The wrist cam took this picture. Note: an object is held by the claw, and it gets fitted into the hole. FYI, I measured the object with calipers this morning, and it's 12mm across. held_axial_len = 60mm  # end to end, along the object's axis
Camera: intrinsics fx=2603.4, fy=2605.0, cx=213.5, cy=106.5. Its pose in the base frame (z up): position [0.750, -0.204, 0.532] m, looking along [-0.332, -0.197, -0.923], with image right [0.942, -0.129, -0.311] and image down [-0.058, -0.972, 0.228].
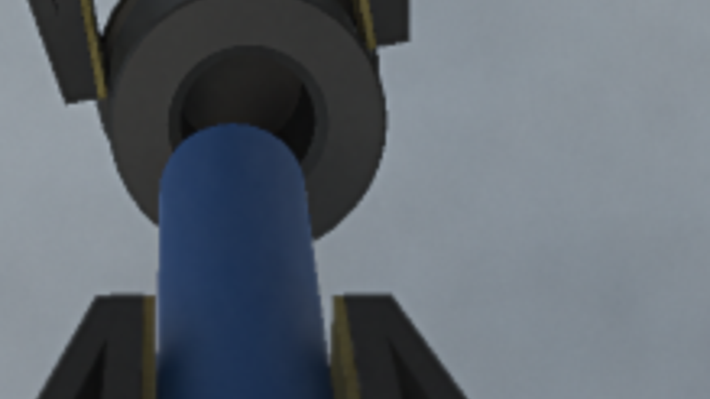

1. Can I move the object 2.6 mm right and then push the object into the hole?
Not yet. Swing the object's back end 6° toward the top of the picture, pivoting on its leading end. Then make that move, and guide it straight in.

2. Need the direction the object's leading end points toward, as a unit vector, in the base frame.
[-0.31, 0.11, -0.94]

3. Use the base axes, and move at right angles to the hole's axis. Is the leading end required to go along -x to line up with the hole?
No

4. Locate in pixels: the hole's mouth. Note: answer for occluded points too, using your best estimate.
(248, 124)

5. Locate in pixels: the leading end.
(232, 193)

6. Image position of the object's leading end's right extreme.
(304, 192)

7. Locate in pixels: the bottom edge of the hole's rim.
(248, 190)

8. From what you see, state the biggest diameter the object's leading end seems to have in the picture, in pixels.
145 px

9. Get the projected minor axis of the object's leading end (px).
136 px

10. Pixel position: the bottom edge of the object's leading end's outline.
(232, 260)

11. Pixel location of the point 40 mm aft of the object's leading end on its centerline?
(244, 389)

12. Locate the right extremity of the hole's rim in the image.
(316, 123)

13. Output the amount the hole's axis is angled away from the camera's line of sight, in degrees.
12°

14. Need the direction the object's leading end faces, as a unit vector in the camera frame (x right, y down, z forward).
[-0.01, -0.30, 0.95]

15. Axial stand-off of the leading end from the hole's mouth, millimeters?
Can't tell exactly when looking along the axis: roughly 17 to 42 mm. A look from the side would settle it.

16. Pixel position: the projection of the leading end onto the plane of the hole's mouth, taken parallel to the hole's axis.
(220, 129)

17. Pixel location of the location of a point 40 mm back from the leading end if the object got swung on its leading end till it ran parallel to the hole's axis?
(258, 326)
